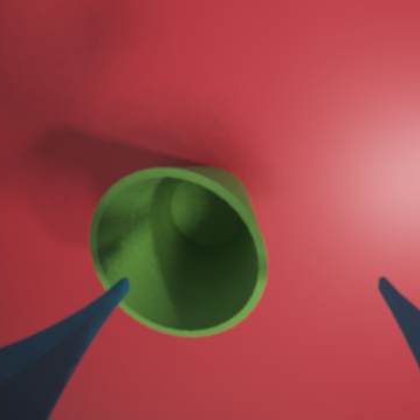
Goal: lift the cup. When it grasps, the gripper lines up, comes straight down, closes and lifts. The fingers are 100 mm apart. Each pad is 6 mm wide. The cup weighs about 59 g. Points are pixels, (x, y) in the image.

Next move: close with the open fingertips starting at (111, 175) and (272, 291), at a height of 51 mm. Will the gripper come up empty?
No.
